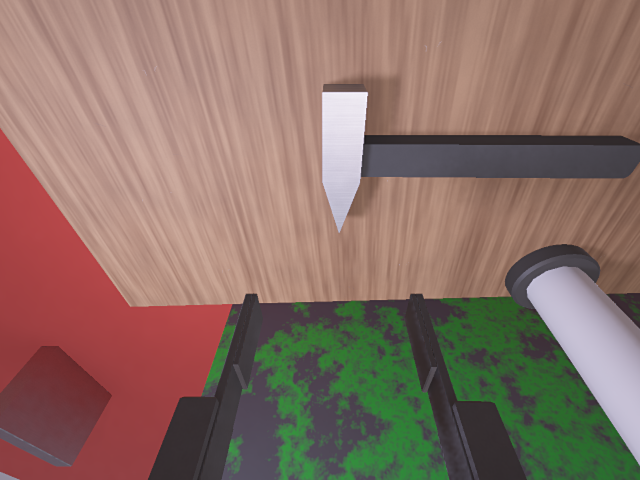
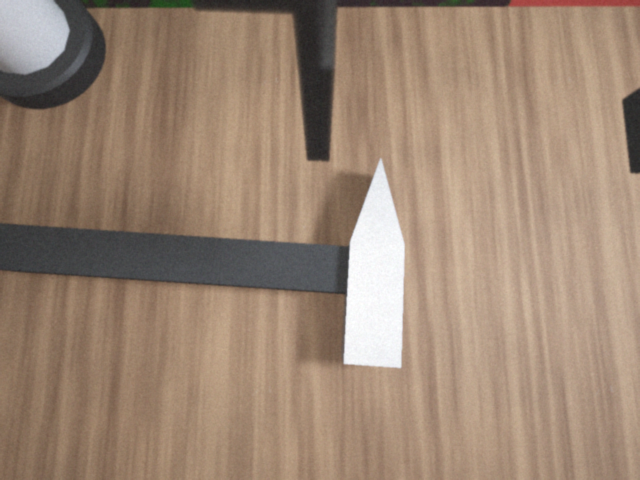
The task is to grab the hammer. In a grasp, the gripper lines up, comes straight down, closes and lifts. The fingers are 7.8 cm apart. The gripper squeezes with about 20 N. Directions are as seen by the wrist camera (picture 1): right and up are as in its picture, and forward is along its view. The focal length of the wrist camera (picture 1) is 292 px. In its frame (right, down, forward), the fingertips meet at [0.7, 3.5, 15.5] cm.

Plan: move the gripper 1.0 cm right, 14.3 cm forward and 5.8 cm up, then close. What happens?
It swings in the fingers, since they grip too far from its center of mass.

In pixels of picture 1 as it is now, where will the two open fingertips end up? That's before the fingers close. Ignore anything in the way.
[298, 218] and [375, 217]

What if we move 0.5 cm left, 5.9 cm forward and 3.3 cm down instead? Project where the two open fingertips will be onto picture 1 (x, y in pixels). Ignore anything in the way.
[270, 333] and [376, 333]

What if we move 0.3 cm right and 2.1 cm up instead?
[265, 267] and [411, 267]

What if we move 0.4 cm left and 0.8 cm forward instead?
[256, 302] and [395, 303]

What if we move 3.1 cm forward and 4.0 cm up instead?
[270, 233] and [392, 232]
